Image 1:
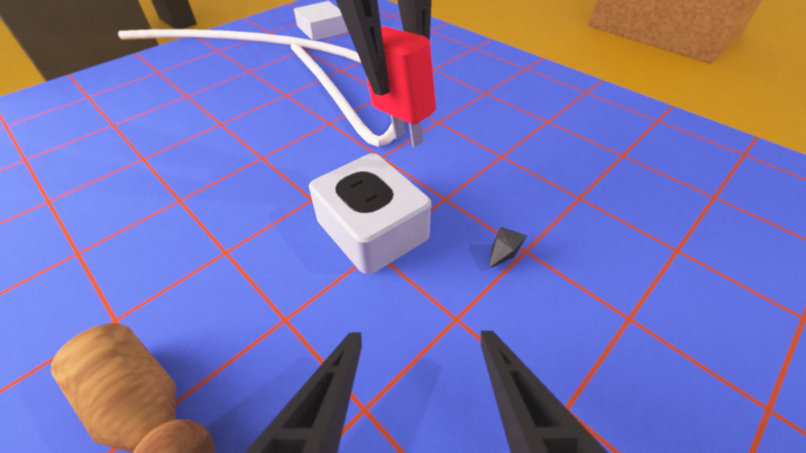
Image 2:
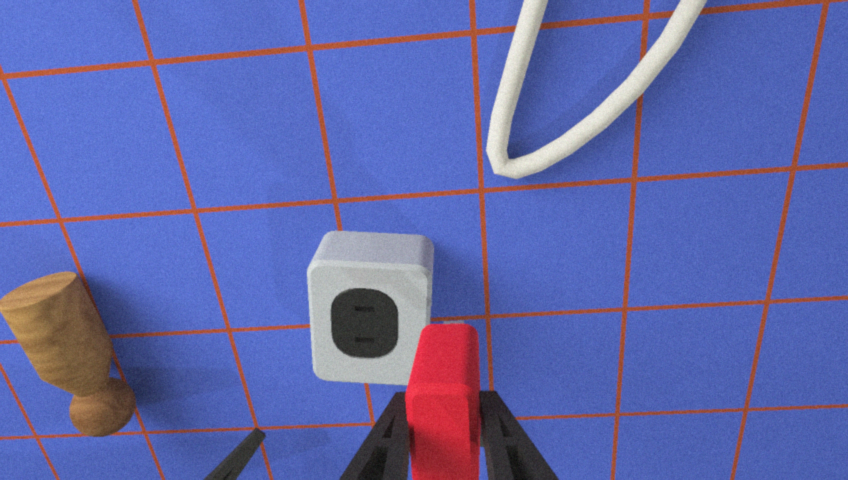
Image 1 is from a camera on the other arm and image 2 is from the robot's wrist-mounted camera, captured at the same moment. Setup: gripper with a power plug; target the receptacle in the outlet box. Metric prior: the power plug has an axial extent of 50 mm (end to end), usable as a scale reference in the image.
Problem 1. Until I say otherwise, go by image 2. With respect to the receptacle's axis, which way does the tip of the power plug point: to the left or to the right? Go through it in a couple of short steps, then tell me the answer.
Tip at (454, 340)
50 mm back along its center line: (442, 443)
If it were straight, that would be at (456, 463)
The difference has a component of 17.2 px to the left
At about 4.23 px/mm, that's 17.2 / 4.23 = 4.1 mm
Its rear end leans asin(4.1 / 50) = 5° that way, so its tip points to the right
Final answer: Right

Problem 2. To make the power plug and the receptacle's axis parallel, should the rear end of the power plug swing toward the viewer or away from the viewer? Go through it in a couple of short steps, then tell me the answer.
If it were straight, the power plug would be seen about 35° from end-on
It's seen about 29° from end-on
Its rear end leans 35 - 29 = 6° toward the viewer, so its tip points away from the viewer
Final answer: Away

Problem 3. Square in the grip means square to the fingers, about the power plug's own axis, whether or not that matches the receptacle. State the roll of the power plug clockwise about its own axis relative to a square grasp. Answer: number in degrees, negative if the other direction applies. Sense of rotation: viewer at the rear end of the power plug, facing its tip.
-2

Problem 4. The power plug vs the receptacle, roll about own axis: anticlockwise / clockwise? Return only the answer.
Anticlockwise

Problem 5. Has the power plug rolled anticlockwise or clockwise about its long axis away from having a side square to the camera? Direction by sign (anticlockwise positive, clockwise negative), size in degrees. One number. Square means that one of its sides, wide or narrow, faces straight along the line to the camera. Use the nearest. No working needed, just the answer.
+9

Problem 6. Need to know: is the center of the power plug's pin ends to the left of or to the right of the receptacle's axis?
Right

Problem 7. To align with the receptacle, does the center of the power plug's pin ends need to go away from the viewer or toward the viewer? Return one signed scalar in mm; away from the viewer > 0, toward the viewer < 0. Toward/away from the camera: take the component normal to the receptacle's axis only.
+7.1
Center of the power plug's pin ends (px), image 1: (408, 140)
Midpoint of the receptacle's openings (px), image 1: (364, 191)
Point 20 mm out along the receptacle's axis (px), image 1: (360, 158)
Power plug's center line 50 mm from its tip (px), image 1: (392, 37)
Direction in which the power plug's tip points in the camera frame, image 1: [0.14, 0.70, 0.70]
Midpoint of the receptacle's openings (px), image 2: (364, 324)
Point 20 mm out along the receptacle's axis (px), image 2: (355, 360)
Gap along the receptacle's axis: 12.8 mm
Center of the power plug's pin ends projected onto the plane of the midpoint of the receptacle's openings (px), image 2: (454, 318)
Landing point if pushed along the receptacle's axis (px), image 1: (409, 160)
